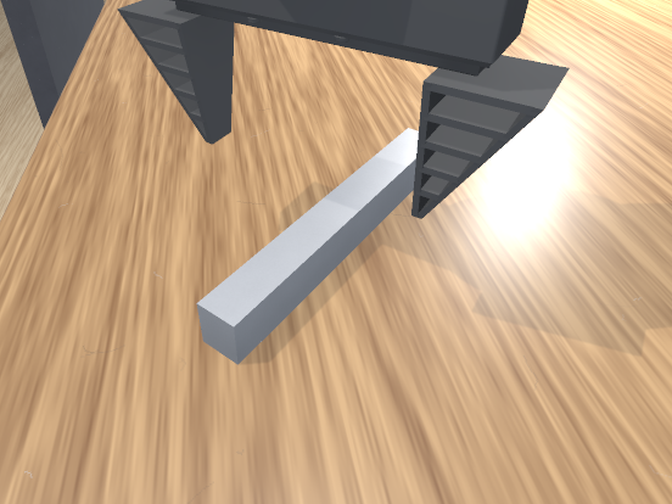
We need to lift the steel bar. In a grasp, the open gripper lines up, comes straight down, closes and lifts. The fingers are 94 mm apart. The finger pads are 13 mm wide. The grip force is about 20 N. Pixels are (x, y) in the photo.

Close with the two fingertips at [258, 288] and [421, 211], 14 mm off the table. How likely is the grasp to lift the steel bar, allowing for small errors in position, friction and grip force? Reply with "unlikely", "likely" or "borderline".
unlikely
